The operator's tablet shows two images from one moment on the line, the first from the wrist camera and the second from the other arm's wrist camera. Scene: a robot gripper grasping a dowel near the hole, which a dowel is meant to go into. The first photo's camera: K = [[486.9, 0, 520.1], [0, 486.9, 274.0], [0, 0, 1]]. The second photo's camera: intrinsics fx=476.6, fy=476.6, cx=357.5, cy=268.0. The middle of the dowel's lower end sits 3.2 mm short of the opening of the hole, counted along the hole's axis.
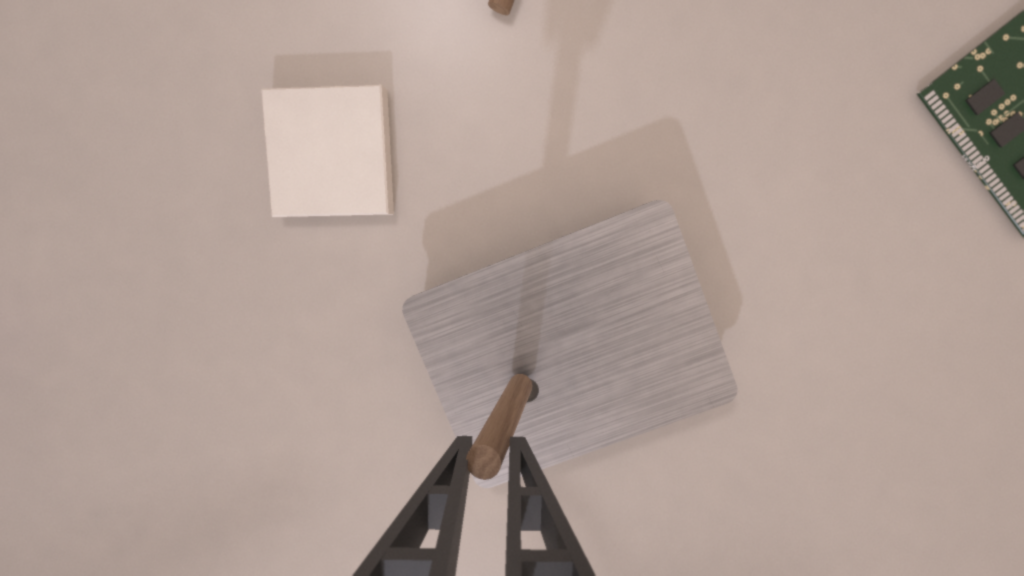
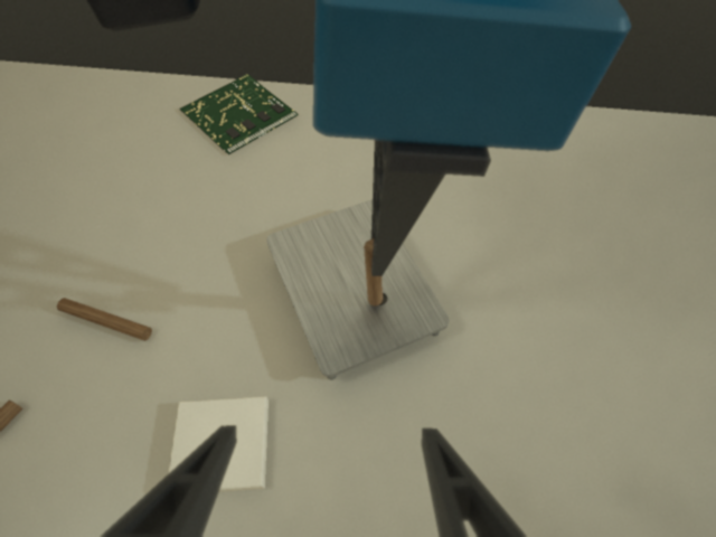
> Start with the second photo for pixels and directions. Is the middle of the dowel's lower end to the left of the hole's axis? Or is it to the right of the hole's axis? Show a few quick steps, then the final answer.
Leading end at (374, 299), hole at (379, 298)
Gap along the axis ≈ 3.2 mm
Pushed straight in, it lands at (374, 301)
Its miss has a component of 4.8 px left
Scale that way ≈ 1.82 px/mm
Offset = 4.8 / 1.82 = 2.6 mm
So: left
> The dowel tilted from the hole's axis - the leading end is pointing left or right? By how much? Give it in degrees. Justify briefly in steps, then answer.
Leading end at (374, 299)
20 mm back along its center line: (374, 283)
If it were straight, that would be at (375, 279)
The difference has a component of 1.2 px left
At about 1.98 px/mm, that's 1.2 / 1.98 = 0.6 mm
Its tail end leans asin(0.6 / 20) = 2° that way, so its leading end points right
So: right, 2°
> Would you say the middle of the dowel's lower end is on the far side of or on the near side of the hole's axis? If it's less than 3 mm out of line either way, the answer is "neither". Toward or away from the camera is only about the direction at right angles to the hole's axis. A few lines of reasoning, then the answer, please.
The second photo: leading end at (374, 299), hole at (379, 298)
The first photo: leading end at (520, 385), hole at (526, 390)
Let g be the gap along the axis, d the offset away from the second photo's camera, and s the offset to the right in the second photo
s ≈ -2.6 mm
In the second photo it looks -0.4 mm out along the axis: 0.5 g + 0.87 d + 0.01 s = -0.4
In the first photo it looks -2.1 mm across the axis (right is positive): 1.0 d - 0.03 s = -2.1
Solving: g = 3.0 mm, d = -2.2 mm
So: neither
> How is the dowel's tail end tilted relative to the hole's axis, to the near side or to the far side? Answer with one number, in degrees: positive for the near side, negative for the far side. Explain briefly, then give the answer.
Leading end at (374, 299)
20 mm back along its center line: (374, 283)
If it were straight, that would be at (375, 279)
The difference has a component of 3.7 px to the near side
At about 1.68 px/mm, that's 3.7 / 1.68 = 2.2 mm
Its tail end leans asin(2.2 / 20) = 6° that way, so its leading end points to the far side
So: 6
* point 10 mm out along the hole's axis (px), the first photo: (525, 401)
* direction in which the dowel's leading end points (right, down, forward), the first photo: [0.15, -0.08, 0.99]
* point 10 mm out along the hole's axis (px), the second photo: (380, 289)
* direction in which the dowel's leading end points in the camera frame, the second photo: [0.05, 0.45, 0.89]
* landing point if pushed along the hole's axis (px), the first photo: (520, 382)
